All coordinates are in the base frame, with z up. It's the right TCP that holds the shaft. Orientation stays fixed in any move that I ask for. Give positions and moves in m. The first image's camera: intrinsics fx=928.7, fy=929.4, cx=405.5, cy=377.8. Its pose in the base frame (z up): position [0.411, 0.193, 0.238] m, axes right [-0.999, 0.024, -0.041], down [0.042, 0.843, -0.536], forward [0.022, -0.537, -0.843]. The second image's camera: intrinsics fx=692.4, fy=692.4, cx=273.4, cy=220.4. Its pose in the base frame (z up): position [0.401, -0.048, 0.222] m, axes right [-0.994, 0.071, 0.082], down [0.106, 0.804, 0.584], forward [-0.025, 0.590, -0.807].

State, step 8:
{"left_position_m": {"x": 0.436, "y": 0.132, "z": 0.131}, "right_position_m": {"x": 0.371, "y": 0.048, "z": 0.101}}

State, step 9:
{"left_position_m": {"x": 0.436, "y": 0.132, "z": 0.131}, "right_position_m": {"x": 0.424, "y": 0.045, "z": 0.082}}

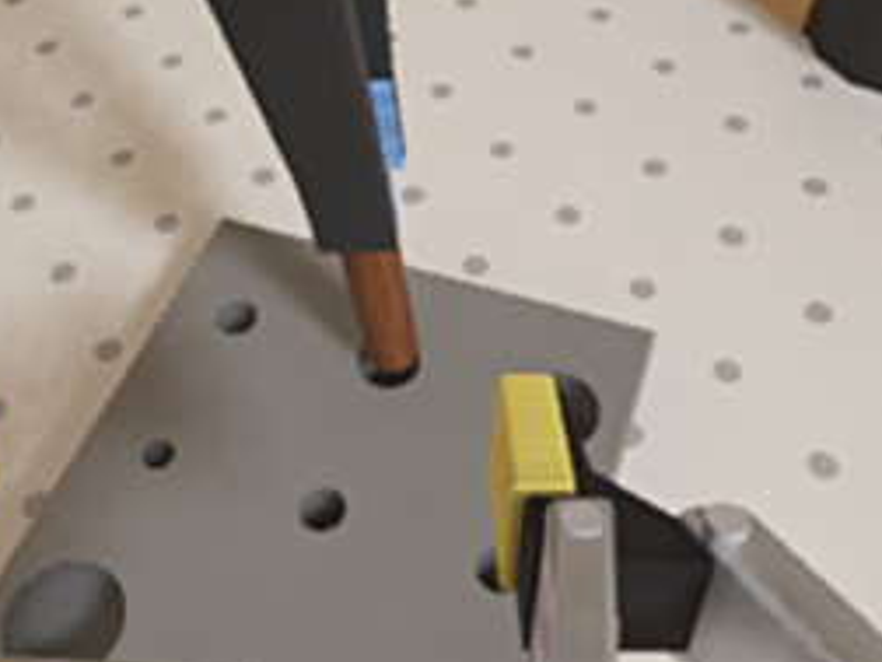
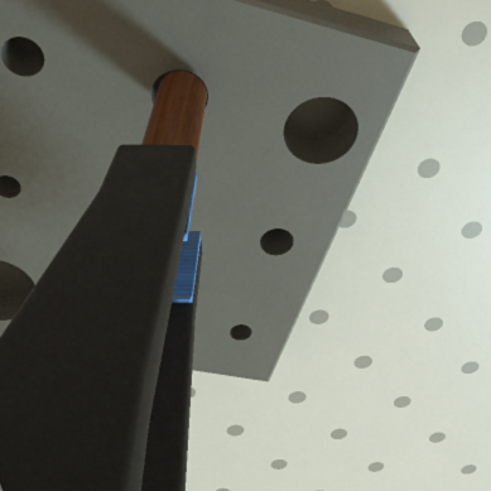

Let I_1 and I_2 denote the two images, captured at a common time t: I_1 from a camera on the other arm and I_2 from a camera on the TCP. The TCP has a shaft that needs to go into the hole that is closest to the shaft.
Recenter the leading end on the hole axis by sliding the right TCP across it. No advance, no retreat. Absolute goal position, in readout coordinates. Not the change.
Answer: {"x": 0.425, "y": 0.047, "z": 0.082}
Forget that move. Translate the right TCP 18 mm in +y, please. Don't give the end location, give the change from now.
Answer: {"x": 0.000, "y": 0.018, "z": 0.000}
